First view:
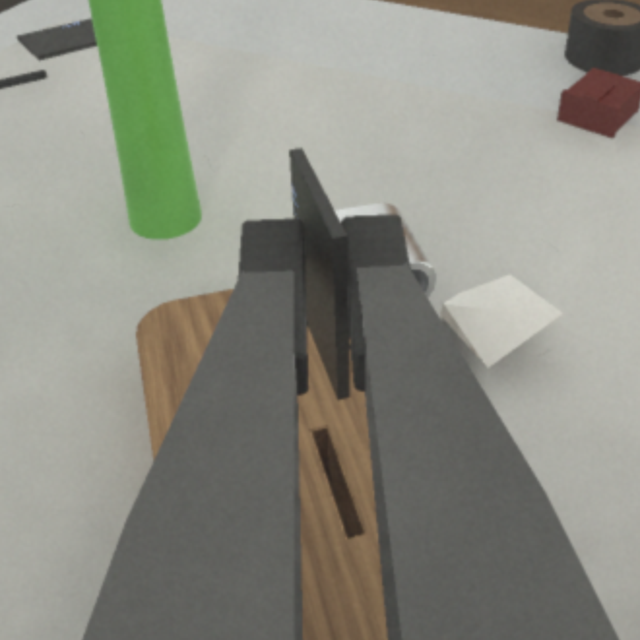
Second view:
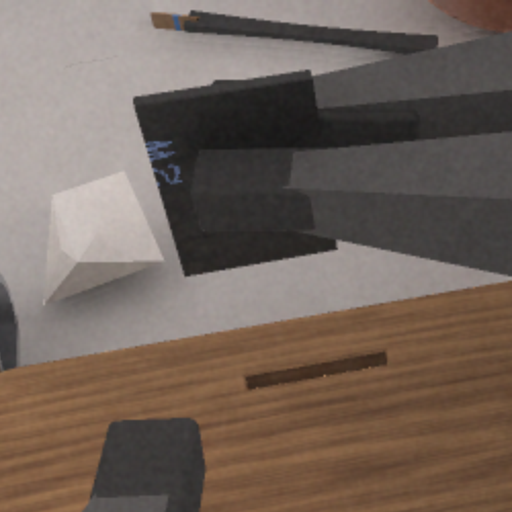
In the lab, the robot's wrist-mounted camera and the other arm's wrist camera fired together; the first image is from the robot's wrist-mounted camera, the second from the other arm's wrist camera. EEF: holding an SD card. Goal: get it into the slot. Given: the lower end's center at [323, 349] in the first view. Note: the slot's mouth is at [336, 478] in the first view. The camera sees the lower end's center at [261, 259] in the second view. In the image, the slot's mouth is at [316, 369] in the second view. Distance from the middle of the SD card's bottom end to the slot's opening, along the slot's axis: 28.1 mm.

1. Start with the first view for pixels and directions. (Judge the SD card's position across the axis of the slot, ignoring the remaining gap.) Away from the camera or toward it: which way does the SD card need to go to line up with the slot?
toward
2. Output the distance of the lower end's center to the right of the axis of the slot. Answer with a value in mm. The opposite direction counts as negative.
-1.4
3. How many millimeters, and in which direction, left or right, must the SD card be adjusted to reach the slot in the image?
1.4 mm, right
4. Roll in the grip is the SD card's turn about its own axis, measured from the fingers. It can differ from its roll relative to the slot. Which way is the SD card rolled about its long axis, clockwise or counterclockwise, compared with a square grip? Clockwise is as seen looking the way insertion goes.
Counterclockwise
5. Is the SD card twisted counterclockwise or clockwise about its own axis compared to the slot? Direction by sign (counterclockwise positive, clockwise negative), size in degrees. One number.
1
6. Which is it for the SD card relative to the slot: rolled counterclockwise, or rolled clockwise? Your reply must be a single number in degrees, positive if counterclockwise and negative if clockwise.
1
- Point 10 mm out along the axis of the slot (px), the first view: [335, 443]
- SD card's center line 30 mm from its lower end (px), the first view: [316, 200]
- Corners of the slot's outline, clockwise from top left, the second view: [245, 375], [384, 349], [388, 363], [247, 388]
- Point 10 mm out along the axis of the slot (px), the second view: [309, 330]
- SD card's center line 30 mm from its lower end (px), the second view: [225, 99]
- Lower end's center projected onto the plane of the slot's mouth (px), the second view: [286, 375]
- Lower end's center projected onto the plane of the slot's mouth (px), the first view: [328, 456]
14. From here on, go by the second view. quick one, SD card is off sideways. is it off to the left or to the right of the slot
to the left
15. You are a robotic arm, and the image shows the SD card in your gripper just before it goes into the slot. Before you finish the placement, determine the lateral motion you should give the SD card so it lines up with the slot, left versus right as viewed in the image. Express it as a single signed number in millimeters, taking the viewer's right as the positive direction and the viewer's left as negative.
+5.4 mm
